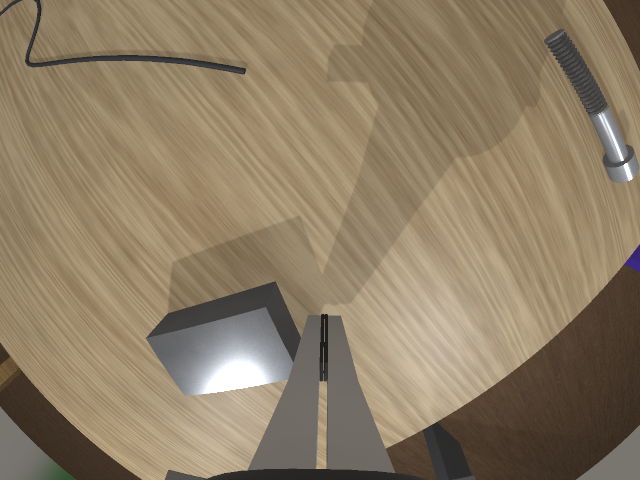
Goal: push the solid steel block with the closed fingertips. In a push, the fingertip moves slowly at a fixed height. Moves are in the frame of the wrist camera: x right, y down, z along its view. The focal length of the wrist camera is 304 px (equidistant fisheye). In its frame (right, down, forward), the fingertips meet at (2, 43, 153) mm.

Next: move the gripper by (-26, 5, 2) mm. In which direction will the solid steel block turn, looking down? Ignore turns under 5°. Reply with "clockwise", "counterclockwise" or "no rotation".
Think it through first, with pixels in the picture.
The push goes from (324, 323) to (274, 331).
In the picture, it goes mostly left.
The center of mass is at (225, 343). Projected to the push's height, it's at (227, 339).
The push's line passes through the center of mass.
Pushing left, through the center of mass, slides it with almost no turn.
Answer: no rotation
